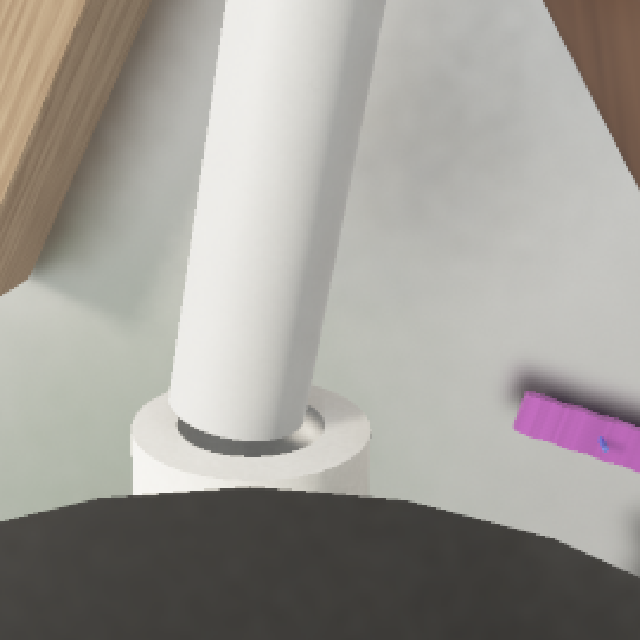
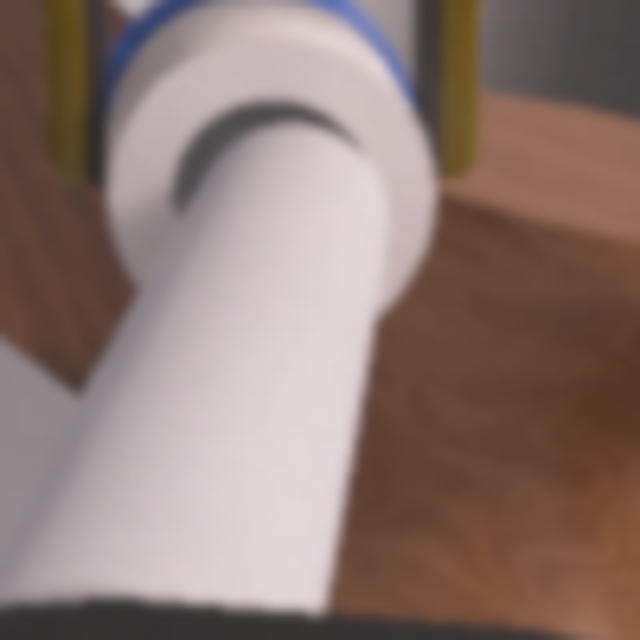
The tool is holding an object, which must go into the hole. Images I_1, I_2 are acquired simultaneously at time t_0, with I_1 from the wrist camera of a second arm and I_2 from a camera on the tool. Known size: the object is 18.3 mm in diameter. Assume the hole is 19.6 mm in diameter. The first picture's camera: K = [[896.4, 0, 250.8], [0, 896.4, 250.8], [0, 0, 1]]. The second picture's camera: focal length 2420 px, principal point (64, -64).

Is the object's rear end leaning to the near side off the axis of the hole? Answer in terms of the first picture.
Yes

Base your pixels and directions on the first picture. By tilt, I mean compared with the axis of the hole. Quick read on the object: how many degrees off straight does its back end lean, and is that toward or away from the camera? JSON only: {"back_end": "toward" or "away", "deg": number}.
{"back_end": "toward", "deg": 3}

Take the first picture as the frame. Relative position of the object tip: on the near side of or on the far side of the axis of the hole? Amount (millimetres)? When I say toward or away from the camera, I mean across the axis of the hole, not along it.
Far side, 2 mm
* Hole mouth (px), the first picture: (251, 422)
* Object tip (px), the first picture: (236, 405)
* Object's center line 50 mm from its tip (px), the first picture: (301, 24)
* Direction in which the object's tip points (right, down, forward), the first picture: [-0.16, 0.94, 0.29]
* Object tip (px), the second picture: (292, 218)
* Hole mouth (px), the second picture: (271, 197)
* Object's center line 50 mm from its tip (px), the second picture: (242, 360)
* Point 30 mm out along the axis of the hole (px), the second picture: (296, 288)
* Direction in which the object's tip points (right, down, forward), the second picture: [0.17, -0.10, 0.98]
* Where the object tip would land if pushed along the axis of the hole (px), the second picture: (291, 214)
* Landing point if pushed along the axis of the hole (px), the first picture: (236, 417)
